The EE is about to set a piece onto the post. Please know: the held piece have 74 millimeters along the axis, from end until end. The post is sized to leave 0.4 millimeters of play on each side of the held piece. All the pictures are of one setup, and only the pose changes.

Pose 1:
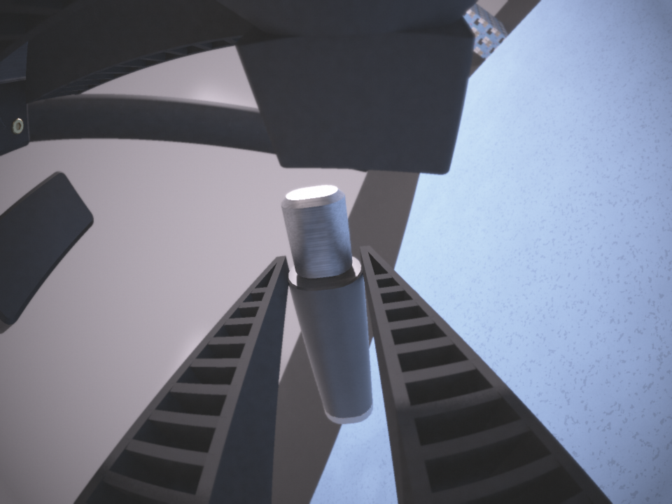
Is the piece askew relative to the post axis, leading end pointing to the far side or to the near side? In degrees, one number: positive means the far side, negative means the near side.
31.7

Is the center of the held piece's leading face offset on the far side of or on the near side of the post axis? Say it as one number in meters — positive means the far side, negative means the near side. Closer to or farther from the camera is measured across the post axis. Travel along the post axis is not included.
-0.0268

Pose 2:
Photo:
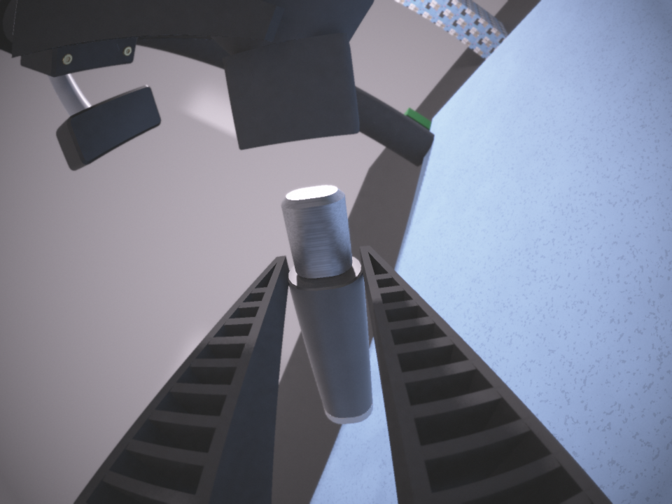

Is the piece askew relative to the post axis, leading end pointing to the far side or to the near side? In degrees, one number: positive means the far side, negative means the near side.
0.0

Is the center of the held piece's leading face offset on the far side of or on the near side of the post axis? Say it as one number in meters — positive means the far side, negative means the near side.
-0.0028

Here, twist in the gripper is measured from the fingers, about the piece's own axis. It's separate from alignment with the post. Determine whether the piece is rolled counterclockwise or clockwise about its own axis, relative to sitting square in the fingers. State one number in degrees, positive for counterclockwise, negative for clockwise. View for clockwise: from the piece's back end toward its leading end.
13.6

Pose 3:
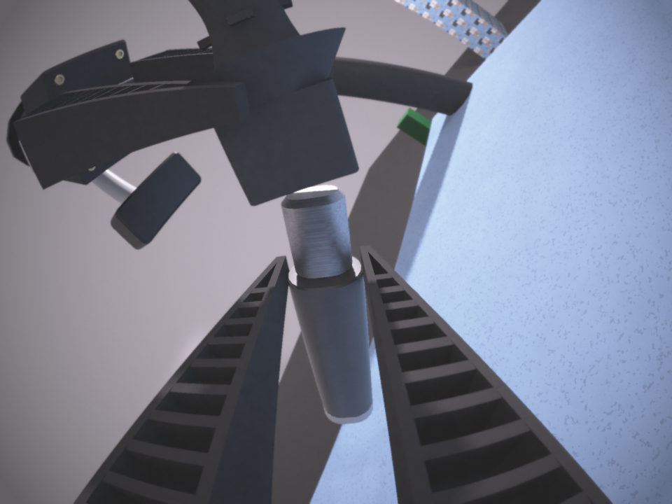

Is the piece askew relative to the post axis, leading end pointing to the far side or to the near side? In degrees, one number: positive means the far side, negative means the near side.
7.0

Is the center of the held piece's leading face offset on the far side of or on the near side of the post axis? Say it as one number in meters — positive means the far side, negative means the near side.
-0.0011

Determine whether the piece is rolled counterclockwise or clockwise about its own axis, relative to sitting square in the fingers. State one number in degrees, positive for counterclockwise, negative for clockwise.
28.7

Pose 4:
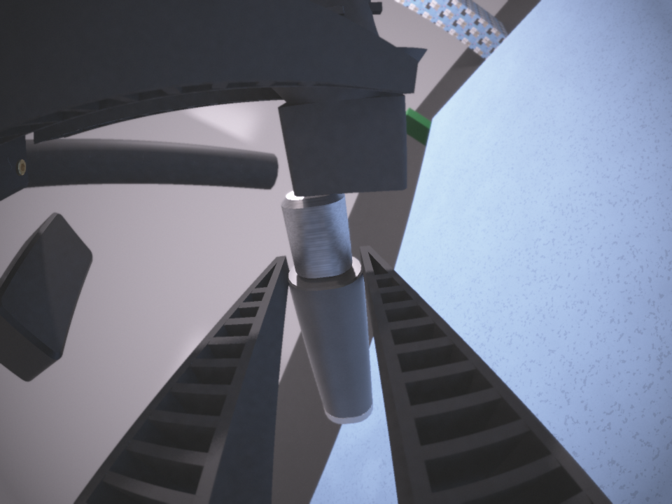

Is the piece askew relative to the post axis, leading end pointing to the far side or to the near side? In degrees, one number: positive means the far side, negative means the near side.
6.3

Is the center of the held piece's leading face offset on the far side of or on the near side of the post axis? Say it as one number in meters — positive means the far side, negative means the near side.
-0.0008

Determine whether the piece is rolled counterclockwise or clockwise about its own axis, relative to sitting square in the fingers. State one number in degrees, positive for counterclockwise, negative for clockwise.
-28.7

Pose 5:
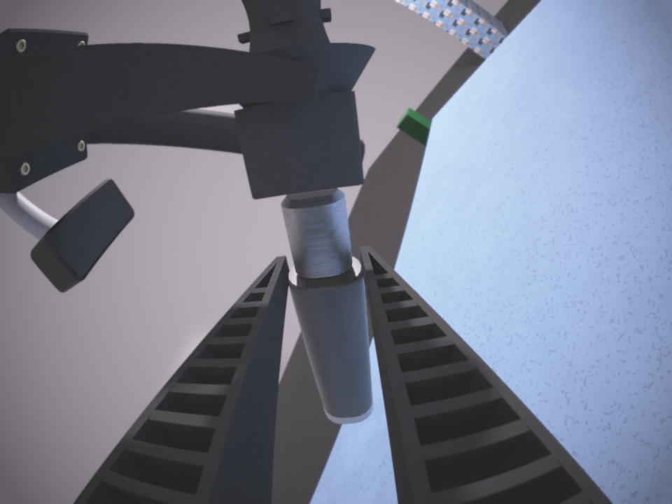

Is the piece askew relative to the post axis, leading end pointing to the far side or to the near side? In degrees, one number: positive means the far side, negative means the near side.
0.0

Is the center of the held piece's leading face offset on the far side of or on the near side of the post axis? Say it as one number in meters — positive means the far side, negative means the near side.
0.0000

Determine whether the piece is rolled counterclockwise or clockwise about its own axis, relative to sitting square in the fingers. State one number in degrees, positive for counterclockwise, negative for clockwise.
0.0

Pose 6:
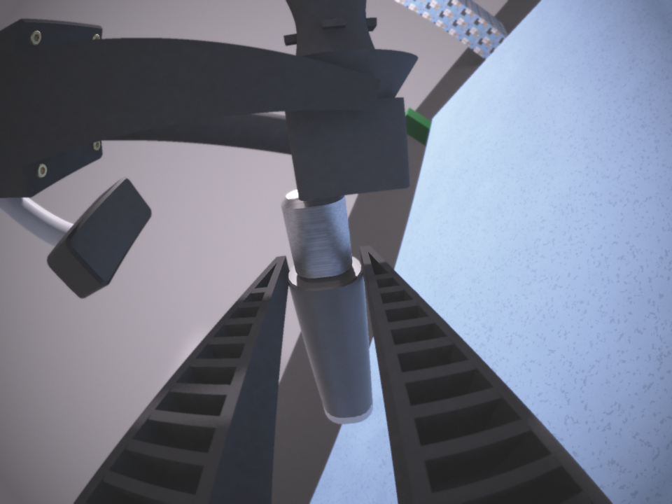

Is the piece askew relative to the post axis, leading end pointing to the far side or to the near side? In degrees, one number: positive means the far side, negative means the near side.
-2.9

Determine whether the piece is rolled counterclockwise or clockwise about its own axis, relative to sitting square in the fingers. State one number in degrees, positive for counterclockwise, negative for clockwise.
0.0

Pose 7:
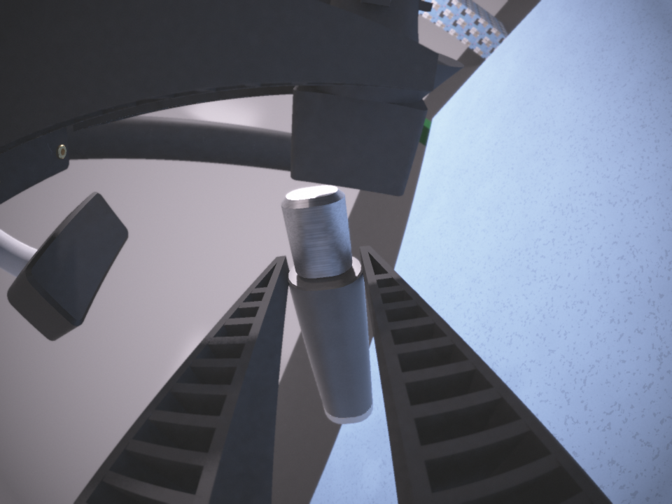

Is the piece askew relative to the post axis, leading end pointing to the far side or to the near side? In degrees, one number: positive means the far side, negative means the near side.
18.2

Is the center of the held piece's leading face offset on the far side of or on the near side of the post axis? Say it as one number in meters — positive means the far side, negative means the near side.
-0.0011

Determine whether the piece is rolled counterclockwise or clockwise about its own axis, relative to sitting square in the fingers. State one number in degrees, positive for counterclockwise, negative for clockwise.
-15.4

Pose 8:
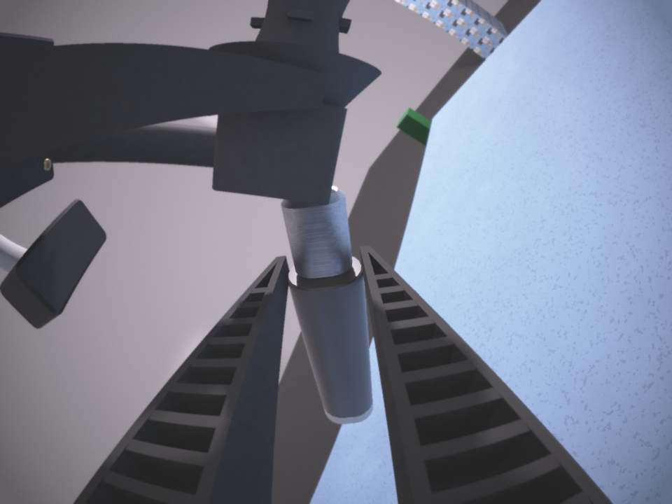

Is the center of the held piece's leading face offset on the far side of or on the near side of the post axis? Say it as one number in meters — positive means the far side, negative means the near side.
-0.0036

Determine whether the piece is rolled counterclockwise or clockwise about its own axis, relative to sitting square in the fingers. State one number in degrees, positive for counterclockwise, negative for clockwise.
-7.0
